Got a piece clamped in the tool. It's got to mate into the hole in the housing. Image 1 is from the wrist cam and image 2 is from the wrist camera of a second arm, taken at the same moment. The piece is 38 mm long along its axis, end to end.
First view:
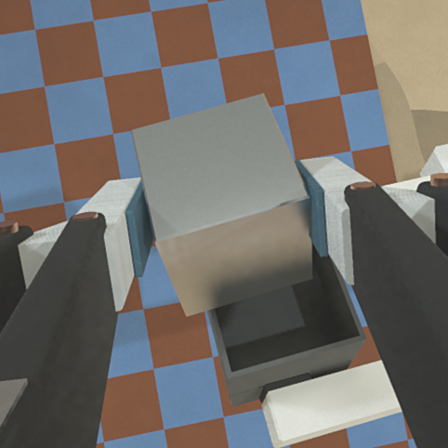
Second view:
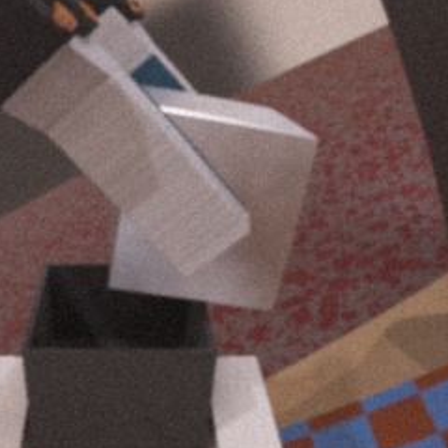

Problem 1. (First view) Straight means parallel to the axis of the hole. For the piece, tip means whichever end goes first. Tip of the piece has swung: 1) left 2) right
2
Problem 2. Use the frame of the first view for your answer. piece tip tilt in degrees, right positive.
6
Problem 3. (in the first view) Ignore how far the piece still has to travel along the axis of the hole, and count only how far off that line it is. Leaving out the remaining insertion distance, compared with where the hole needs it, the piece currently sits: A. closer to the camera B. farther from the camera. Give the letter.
B
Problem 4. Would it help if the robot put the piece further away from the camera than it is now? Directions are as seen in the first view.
No
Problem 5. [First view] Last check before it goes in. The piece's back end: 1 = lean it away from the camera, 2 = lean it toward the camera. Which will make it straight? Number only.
2
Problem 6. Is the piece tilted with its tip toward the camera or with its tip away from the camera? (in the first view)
It's tilted 8° with its tip toward the camera.
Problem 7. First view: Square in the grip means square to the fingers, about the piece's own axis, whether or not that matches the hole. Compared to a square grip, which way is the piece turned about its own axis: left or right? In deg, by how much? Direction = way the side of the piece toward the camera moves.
right, 9 degrees
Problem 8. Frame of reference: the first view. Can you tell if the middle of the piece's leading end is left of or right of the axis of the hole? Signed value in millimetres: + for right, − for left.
-13
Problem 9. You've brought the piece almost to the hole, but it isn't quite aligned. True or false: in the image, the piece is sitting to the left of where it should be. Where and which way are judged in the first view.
True
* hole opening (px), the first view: [276, 291]
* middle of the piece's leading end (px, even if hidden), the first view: [233, 245]
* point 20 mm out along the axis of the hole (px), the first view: [279, 264]
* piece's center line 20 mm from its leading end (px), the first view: [223, 204]
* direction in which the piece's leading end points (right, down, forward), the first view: [0.13, 0.61, 0.78]
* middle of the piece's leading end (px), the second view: [183, 266]
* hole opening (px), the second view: [119, 302]
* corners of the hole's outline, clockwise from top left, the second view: [48, 265], [190, 265], [209, 348], [29, 348]
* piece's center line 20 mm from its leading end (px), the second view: [200, 185]
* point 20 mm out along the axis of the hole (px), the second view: [119, 220]
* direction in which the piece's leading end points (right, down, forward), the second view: [-0.16, 0.90, 0.40]
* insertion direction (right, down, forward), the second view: [0.00, 0.89, 0.45]
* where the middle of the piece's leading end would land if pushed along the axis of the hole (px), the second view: [182, 283]
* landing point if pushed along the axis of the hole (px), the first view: [233, 251]
